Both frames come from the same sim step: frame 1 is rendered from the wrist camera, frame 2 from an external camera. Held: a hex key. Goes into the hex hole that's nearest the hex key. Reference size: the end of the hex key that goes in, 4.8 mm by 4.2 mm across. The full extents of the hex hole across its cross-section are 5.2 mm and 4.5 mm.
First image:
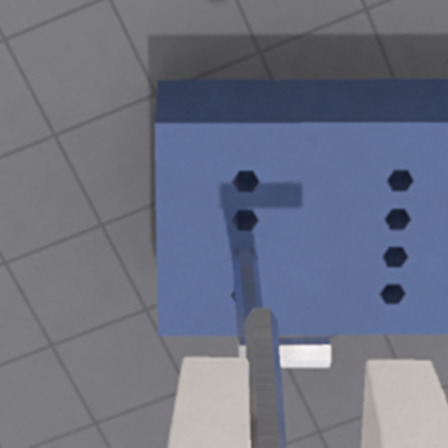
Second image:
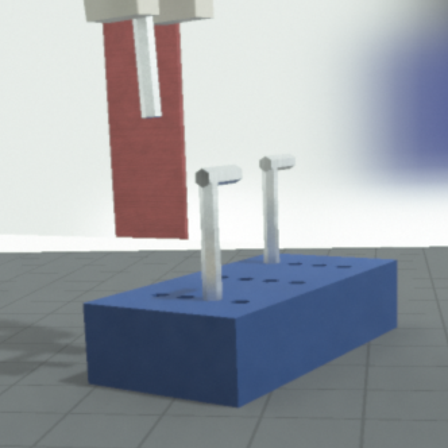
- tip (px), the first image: (261,319)
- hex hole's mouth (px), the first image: (245,181)
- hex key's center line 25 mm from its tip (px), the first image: (266,425)
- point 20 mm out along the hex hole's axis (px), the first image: (251,235)
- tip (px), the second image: (151,117)
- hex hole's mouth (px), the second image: (160,294)
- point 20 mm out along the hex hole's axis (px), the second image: (156,217)
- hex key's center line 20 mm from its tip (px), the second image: (143,33)
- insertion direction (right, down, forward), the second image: [0.04, 0.98, 0.21]
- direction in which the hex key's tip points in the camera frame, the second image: [0.08, 0.97, 0.23]
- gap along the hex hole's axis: 44.7 mm
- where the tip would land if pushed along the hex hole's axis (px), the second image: (160,294)
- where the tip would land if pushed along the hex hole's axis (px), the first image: (246,181)

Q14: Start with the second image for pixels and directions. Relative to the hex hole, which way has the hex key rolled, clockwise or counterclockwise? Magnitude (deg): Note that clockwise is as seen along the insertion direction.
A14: 0 degrees

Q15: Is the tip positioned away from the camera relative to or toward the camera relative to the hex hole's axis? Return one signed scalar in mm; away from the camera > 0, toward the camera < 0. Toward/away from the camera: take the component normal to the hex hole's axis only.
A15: +0.1

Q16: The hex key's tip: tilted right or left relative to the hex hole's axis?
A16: right

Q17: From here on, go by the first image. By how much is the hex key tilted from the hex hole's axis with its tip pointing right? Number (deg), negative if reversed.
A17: +2

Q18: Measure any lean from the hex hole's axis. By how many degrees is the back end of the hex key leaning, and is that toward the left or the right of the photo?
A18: 2°, toward the left.

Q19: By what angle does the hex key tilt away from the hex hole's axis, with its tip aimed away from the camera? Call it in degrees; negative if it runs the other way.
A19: +2
